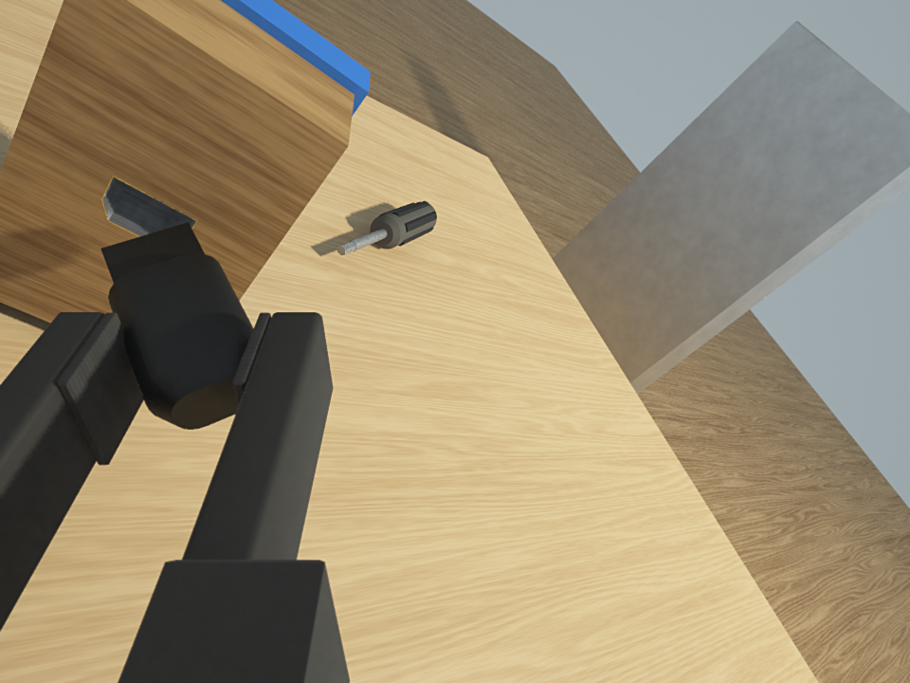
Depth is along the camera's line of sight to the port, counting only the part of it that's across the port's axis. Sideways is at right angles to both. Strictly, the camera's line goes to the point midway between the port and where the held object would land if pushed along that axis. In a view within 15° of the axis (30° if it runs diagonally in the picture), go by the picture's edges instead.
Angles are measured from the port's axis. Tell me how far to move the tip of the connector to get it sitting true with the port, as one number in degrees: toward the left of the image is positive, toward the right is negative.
-26.9°
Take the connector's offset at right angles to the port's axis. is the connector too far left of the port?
no
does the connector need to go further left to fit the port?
yes
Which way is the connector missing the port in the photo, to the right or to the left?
It's missing it to the right.
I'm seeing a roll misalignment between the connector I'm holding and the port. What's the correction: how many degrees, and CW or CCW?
38.1° CW
